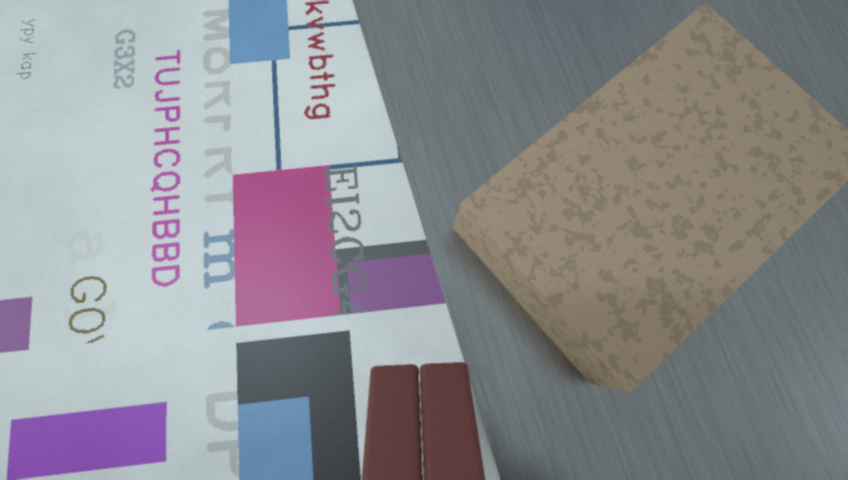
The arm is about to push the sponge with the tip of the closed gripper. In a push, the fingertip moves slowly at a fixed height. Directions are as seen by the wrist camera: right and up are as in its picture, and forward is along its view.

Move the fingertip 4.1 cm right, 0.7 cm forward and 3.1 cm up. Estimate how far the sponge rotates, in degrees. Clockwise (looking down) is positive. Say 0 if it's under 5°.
0

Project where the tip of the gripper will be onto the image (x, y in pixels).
[564, 275]
